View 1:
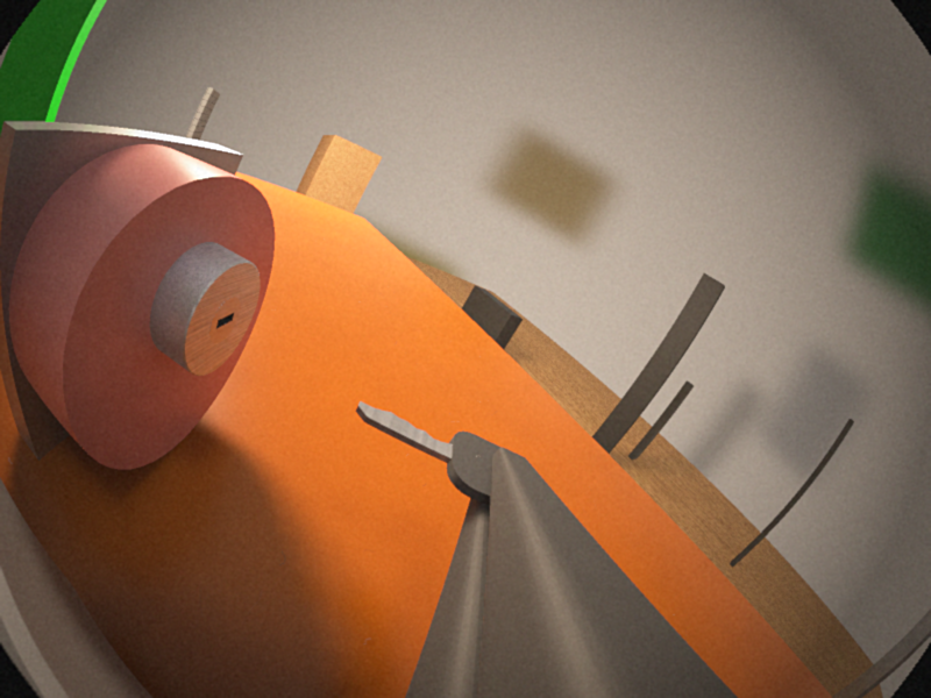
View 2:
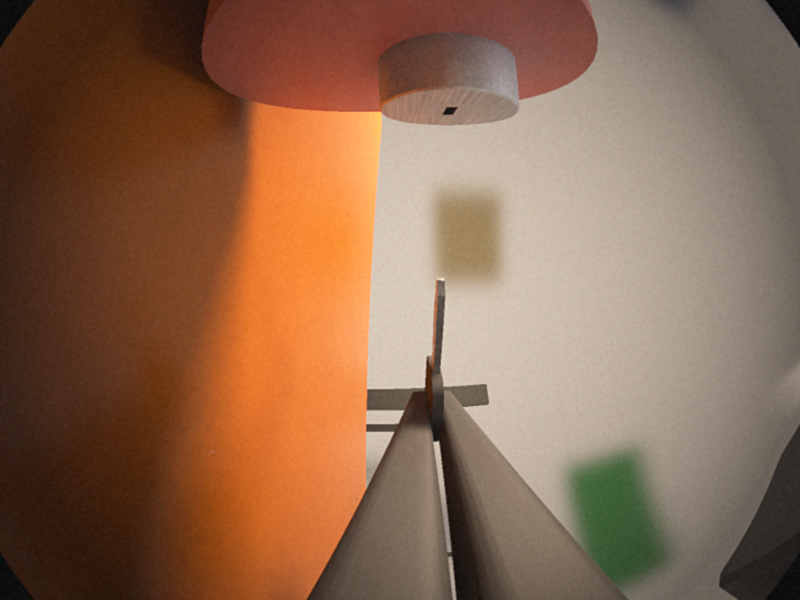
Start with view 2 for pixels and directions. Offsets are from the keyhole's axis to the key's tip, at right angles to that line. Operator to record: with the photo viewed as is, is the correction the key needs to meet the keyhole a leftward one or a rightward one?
Rightward

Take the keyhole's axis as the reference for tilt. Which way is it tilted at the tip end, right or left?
right
